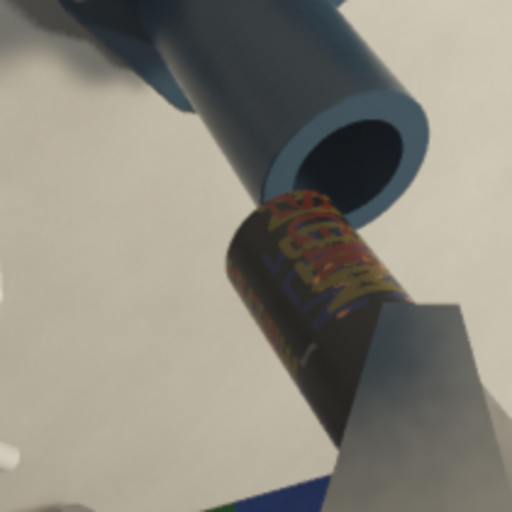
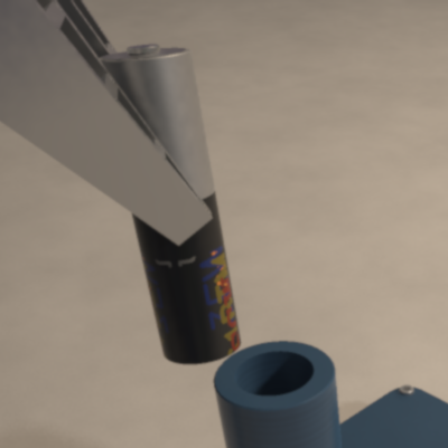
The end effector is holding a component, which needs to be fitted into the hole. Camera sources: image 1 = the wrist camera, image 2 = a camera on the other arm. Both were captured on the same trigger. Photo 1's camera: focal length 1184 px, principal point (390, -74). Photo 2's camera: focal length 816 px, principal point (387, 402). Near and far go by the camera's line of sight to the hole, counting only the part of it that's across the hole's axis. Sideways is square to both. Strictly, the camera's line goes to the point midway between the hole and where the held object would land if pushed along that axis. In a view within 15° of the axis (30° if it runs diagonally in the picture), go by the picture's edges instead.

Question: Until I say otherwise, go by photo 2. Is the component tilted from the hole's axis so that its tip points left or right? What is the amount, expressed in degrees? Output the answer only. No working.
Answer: 0°

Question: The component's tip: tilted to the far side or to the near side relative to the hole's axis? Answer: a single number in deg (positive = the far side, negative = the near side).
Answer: -8
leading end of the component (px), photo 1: (283, 244)
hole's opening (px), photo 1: (349, 169)
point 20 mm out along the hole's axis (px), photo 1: (414, 258)
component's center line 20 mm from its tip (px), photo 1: (348, 333)
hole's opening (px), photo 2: (274, 372)
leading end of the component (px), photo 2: (202, 348)
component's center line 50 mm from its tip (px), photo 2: (159, 131)
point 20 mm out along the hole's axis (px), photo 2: (264, 302)
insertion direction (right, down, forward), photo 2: [0.03, 0.80, 0.60]
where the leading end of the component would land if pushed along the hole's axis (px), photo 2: (209, 381)
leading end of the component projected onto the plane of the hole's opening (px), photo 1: (255, 199)

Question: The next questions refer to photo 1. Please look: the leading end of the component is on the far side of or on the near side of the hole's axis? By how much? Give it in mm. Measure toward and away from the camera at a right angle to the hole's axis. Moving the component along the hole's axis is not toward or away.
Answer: near side, 7.4 mm

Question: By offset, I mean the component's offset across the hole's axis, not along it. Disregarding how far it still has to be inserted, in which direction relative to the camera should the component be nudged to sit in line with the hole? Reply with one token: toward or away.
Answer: away
